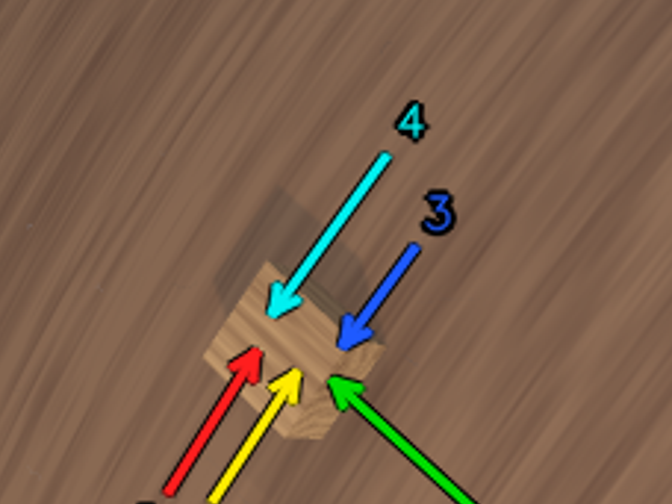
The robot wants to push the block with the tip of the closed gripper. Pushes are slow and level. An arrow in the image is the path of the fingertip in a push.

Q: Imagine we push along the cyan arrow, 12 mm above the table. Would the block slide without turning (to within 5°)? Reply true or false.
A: false
